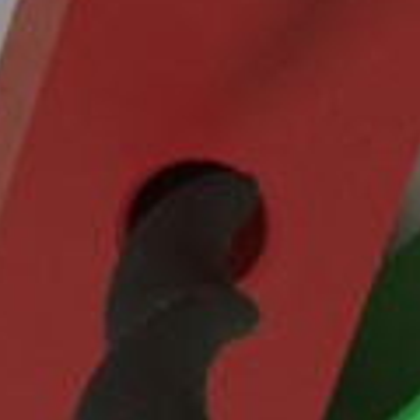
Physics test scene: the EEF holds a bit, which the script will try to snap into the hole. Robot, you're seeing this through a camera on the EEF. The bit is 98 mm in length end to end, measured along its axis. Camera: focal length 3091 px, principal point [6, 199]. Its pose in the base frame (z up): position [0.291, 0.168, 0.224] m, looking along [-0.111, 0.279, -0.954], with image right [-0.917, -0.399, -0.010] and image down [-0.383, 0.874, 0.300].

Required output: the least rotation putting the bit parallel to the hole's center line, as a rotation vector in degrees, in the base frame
[2, -6, 0]

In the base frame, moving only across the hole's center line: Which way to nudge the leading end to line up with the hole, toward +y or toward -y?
+y

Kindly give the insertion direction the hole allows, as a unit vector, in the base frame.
[0.00, 0.00, -1.00]

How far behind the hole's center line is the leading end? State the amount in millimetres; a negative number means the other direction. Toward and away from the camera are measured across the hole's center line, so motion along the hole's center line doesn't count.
-3.0

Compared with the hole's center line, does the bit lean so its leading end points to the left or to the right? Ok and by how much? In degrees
6° right

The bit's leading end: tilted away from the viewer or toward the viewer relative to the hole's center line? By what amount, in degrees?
1° away
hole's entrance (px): [197, 230]
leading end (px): [200, 221]
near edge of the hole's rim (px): [186, 162]
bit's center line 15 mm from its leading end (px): [184, 306]
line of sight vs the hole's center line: 18°
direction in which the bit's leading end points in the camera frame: [0.12, -0.29, 0.95]
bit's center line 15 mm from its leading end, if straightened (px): [214, 307]
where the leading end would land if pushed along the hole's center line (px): [194, 182]
